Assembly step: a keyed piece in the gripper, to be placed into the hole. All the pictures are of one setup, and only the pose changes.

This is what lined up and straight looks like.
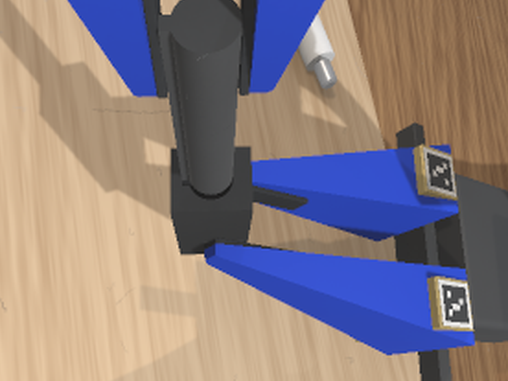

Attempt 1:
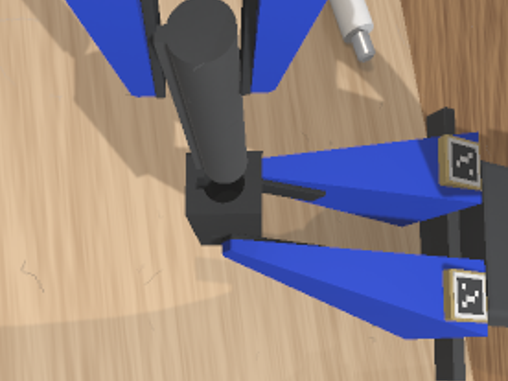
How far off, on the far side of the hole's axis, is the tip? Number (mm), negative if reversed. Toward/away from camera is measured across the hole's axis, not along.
1.0
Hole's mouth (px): [223, 182]

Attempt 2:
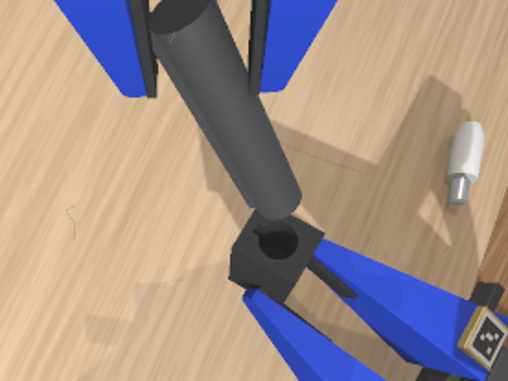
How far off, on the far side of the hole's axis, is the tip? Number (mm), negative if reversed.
0.6
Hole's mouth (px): [278, 240]

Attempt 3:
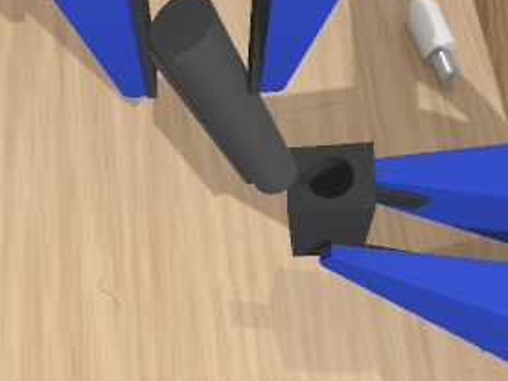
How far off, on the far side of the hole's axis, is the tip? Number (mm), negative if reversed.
-0.3
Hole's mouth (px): [330, 177]

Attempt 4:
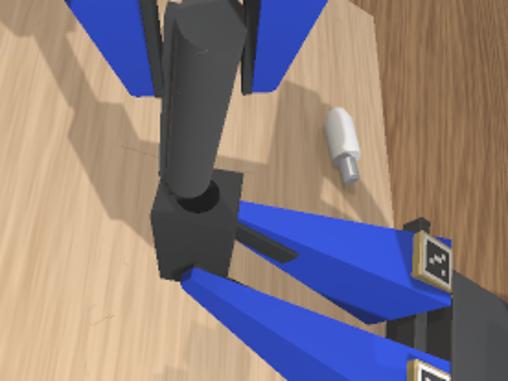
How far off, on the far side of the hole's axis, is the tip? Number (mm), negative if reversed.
1.9
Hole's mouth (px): [197, 194]

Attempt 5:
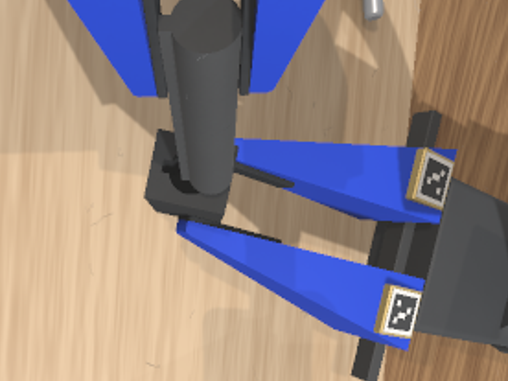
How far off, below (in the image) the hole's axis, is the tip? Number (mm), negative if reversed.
0.8
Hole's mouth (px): [191, 171]

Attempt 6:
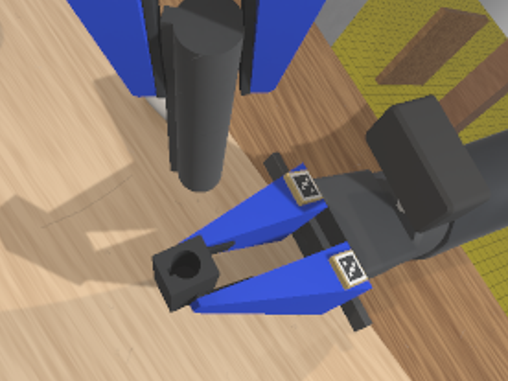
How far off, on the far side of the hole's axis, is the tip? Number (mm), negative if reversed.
4.0
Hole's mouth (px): [186, 264]

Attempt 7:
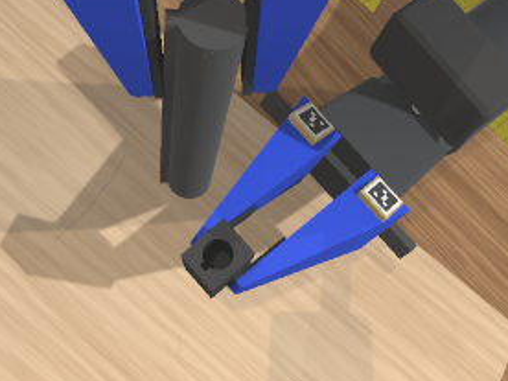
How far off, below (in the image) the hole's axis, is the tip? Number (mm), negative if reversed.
-9.2
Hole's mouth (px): [217, 254]
